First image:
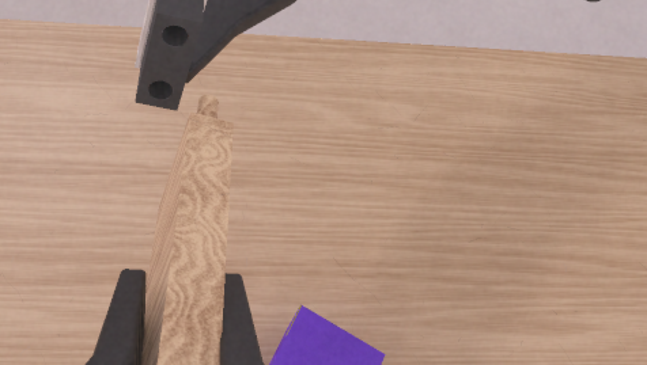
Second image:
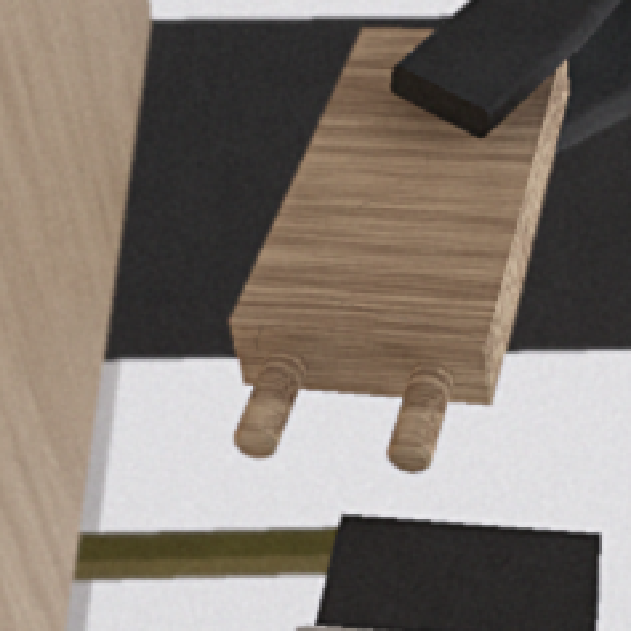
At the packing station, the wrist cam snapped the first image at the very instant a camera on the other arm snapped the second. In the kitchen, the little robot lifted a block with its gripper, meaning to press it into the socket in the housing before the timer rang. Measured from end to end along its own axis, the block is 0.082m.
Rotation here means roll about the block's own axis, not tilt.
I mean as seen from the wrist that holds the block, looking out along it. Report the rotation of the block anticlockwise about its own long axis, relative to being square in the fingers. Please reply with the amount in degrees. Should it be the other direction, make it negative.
-13
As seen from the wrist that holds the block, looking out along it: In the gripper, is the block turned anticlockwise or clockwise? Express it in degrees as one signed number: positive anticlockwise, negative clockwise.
-13
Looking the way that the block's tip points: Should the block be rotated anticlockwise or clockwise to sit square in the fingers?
anticlockwise
